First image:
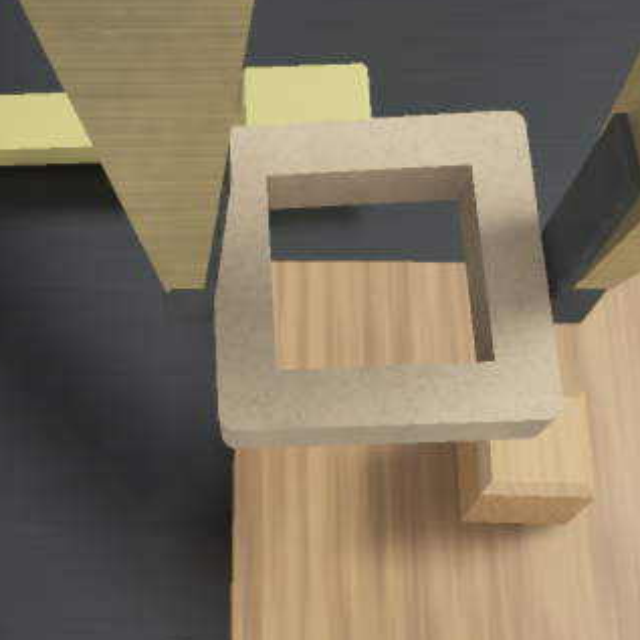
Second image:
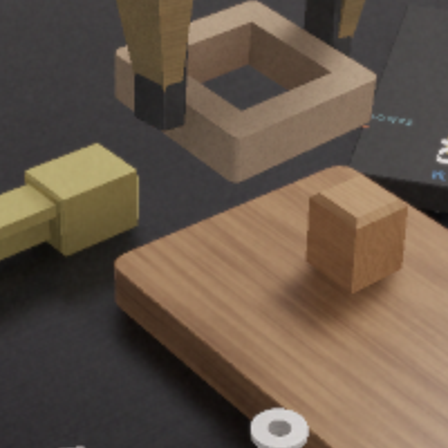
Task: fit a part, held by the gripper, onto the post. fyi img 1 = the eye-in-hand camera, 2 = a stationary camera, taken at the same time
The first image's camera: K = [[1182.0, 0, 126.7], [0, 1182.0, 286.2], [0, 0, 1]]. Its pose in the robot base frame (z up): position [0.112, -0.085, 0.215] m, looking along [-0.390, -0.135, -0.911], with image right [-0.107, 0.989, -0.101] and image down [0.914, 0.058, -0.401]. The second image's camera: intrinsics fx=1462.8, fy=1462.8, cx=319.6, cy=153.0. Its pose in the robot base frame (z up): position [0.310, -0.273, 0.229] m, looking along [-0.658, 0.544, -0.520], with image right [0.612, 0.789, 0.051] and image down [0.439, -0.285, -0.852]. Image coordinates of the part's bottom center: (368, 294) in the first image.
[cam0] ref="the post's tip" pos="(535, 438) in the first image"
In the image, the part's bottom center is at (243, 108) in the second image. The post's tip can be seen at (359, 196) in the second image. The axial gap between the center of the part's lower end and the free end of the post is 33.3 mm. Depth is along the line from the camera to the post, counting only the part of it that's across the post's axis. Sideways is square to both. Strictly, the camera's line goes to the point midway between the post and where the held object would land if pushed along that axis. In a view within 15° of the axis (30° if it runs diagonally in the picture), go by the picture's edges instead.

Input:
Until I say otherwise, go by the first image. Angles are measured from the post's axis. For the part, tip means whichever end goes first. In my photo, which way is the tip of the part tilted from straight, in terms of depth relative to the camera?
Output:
Away from the camera
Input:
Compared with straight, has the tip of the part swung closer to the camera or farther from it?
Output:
farther
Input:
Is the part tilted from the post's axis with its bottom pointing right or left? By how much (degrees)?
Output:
Left, 2 degrees
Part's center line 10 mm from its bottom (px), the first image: (374, 273)
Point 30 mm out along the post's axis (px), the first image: (575, 385)
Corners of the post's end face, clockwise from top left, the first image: (486, 395), (576, 397), (585, 483), (492, 481)
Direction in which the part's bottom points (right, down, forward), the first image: [0.11, 0.33, 0.94]
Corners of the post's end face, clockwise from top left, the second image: (319, 192), (361, 174), (398, 199), (357, 218)
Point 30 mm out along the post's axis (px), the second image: (366, 105)
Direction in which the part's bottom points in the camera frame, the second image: [-0.10, 0.82, 0.57]
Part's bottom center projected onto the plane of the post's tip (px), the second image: (240, 211)
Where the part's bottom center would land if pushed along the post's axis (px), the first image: (353, 363)
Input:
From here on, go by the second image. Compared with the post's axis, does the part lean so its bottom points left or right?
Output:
Left
